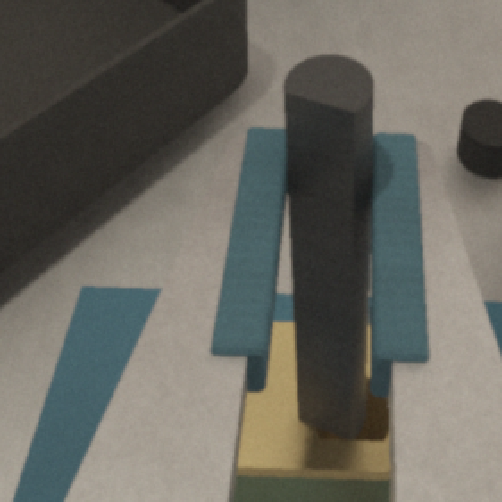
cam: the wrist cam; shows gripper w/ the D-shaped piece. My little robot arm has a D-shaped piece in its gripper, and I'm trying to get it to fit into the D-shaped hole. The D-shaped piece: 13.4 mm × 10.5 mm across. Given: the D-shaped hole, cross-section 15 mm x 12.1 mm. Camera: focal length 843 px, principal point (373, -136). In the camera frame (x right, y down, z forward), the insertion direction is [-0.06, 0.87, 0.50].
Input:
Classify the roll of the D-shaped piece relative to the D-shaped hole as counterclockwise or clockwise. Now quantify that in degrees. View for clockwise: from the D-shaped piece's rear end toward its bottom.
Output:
Clockwise, 20°
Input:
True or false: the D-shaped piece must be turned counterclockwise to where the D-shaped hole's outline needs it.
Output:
True
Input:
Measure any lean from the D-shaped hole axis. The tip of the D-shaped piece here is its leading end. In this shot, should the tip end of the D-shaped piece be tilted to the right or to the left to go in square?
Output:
It should be tilted to the left.
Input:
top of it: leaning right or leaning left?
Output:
left
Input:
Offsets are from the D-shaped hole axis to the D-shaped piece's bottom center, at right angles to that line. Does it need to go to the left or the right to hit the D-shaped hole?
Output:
right
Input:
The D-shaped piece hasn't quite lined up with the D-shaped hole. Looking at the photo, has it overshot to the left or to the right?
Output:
It has overshot to the left.
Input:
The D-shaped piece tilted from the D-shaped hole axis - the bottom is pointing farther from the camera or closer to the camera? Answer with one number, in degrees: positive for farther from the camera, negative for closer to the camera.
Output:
-1
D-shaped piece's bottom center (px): (332, 410)
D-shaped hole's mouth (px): (352, 413)
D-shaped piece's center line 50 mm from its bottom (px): (330, 238)
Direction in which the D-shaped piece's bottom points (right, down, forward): [-0.02, 0.88, 0.48]
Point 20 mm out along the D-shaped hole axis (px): (358, 354)
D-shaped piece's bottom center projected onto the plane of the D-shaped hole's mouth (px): (331, 412)
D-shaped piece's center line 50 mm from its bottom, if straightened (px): (343, 245)
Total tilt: 3°
